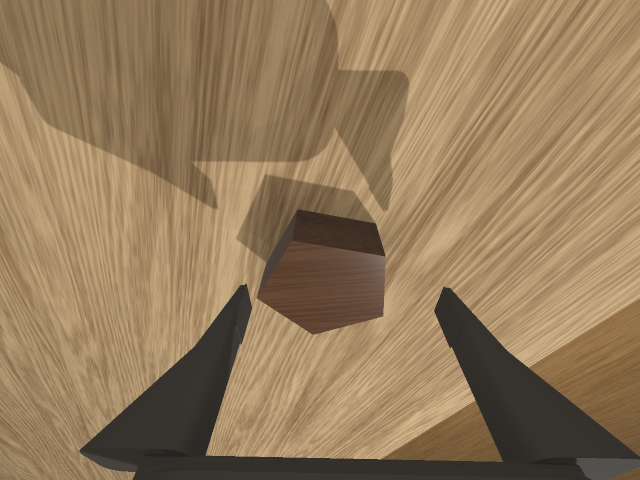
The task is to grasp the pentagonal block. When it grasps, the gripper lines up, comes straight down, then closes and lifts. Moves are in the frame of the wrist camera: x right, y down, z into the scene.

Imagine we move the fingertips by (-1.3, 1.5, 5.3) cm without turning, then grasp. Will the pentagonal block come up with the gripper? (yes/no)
no
